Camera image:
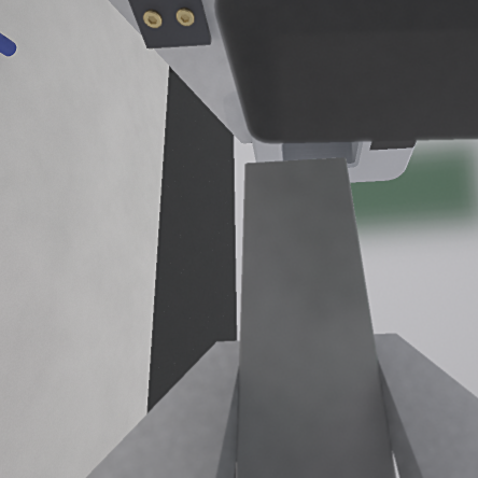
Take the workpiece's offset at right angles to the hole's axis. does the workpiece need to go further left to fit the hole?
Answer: no

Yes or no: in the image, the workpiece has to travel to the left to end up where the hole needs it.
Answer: No

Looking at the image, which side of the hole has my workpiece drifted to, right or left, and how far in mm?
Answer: Left, 7.6 mm

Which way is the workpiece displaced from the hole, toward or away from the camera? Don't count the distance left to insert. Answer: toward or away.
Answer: toward
